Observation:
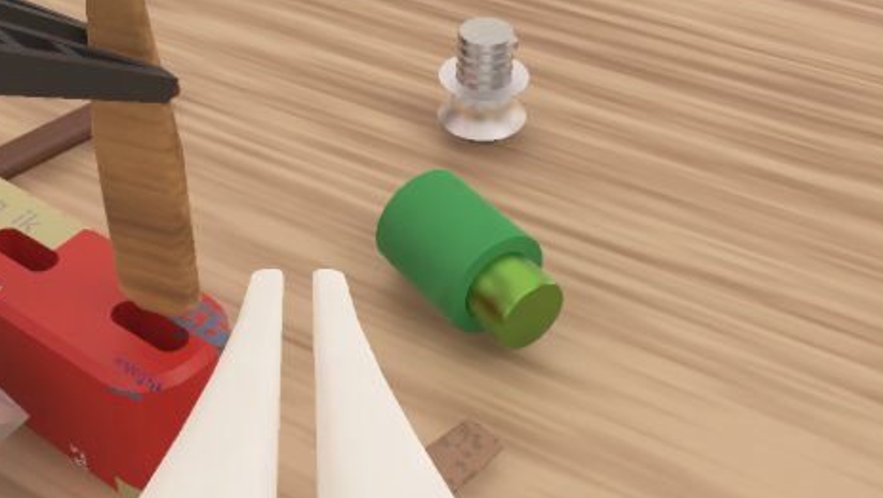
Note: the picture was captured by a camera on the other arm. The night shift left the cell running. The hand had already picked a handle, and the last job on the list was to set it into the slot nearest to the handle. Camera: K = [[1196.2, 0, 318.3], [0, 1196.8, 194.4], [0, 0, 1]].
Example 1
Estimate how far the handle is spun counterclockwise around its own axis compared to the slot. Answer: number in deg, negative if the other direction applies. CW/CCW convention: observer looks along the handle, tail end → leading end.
16
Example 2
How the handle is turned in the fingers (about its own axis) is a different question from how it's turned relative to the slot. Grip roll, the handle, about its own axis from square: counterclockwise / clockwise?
Counterclockwise
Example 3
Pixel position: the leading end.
(162, 307)
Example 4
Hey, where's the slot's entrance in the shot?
(149, 325)
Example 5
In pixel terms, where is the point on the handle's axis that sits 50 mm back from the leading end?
(129, 93)
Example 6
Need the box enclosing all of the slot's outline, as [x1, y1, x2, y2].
[110, 300, 189, 351]
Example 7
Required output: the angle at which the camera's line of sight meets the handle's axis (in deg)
46°
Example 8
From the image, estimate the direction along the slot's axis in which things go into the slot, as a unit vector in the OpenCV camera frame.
[0.04, 0.78, 0.63]
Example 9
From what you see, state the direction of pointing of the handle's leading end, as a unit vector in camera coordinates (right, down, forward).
[0.02, 0.77, 0.64]
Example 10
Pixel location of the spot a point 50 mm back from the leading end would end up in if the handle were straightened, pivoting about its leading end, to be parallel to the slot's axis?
(125, 91)
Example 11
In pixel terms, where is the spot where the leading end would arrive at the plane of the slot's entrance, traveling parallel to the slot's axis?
(163, 316)
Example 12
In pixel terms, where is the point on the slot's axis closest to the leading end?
(147, 316)
